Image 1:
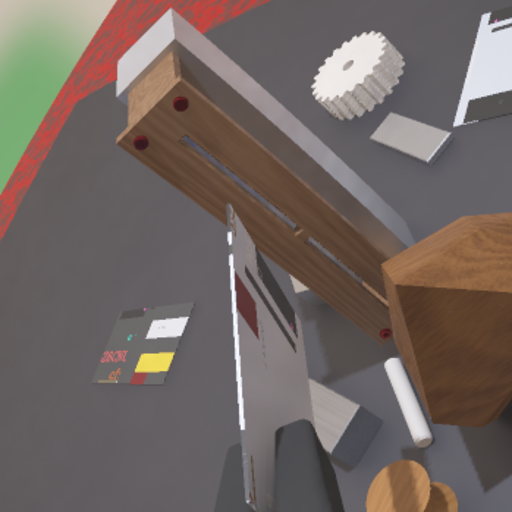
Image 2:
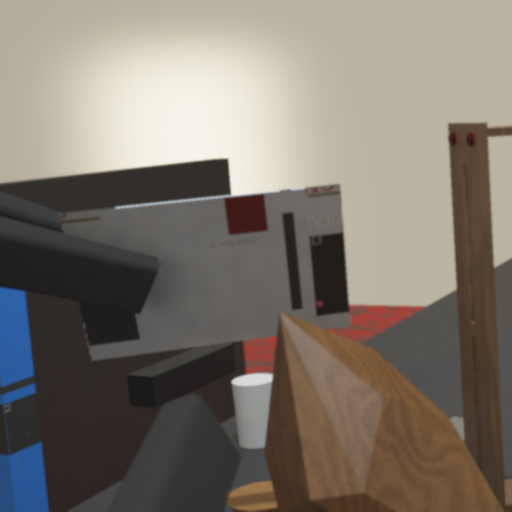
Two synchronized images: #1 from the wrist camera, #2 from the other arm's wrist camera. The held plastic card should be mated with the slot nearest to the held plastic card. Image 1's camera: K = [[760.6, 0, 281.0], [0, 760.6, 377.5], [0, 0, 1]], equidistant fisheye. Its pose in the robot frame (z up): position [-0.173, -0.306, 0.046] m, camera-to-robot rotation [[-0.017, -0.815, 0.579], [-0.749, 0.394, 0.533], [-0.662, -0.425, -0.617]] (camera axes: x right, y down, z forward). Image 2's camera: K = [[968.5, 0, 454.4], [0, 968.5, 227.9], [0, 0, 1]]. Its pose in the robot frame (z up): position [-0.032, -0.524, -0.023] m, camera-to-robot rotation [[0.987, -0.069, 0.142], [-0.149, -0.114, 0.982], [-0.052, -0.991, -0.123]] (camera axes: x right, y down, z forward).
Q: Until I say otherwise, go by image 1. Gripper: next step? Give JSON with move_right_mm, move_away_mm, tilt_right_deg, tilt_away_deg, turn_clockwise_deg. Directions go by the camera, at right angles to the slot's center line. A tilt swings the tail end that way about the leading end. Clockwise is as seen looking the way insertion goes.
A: {"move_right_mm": -1.1, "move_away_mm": 0.7, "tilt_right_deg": 5, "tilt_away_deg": -6, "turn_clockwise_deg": -20}
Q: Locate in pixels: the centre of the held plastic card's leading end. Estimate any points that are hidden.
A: (266, 267)
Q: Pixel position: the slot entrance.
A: (243, 187)
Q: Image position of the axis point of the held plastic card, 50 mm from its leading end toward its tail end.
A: (282, 413)
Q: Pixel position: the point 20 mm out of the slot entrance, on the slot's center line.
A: (251, 221)
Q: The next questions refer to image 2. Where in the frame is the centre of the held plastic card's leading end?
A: (345, 257)
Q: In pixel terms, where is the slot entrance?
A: (468, 244)
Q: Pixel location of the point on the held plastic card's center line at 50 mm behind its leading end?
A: (192, 275)
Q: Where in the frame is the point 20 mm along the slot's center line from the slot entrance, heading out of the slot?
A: (414, 250)
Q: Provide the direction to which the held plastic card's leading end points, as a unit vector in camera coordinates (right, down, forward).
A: [0.97, -0.11, 0.20]
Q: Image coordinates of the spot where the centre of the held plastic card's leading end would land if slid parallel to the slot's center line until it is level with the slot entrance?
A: (469, 244)
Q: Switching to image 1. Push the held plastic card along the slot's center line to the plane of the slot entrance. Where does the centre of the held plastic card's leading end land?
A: (246, 184)
